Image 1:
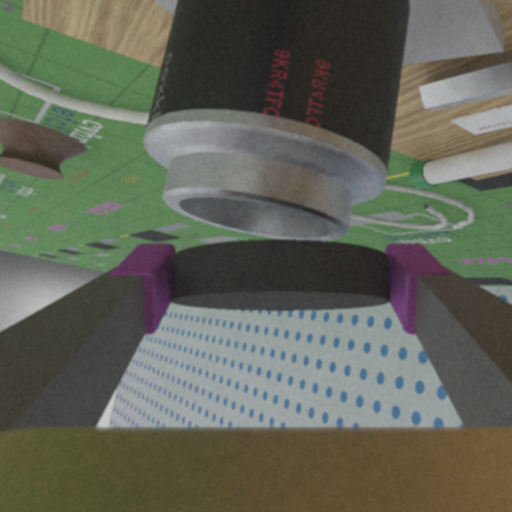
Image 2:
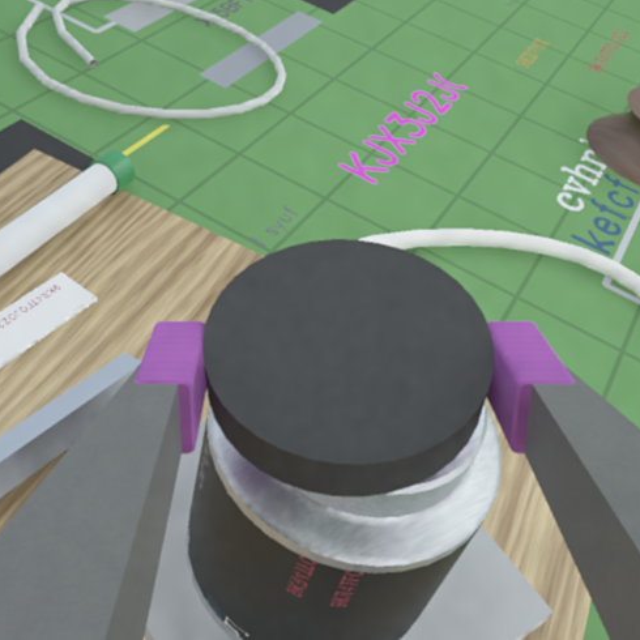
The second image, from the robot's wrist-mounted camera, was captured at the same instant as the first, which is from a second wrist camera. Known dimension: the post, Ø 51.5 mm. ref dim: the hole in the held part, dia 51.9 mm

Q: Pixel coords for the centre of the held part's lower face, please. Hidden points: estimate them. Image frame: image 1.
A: (280, 259)
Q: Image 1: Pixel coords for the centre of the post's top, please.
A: (254, 219)
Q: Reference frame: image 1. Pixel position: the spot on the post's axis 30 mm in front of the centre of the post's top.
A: (233, 329)
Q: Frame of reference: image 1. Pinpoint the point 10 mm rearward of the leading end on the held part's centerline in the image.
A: (280, 298)
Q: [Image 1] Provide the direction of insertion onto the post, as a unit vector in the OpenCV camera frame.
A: [0.17, -0.96, 0.23]
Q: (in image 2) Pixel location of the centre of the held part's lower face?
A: (344, 374)
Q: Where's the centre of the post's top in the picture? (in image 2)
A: (373, 385)
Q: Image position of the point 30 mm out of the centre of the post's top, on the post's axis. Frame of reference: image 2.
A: (412, 288)
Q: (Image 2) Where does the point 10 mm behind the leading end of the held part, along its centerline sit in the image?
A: (347, 341)
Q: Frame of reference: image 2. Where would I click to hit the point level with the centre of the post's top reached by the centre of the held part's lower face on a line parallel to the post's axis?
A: (333, 405)
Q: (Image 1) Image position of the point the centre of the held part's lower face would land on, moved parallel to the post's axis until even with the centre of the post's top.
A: (287, 220)
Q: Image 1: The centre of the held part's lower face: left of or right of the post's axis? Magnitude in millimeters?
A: right, 9 mm
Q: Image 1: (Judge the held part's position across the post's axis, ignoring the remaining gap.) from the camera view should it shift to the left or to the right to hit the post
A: to the left
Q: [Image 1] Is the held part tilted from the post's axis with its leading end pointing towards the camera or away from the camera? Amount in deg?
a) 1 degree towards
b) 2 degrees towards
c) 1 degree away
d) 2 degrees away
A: d
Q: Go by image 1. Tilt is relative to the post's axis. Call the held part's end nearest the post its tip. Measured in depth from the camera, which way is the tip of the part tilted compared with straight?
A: Away from the camera
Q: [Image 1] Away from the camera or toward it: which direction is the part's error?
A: Toward the camera.
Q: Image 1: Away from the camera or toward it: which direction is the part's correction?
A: Away from the camera.
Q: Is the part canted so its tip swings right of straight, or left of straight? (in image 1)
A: Left
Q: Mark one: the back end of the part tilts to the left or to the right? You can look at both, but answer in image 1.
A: right
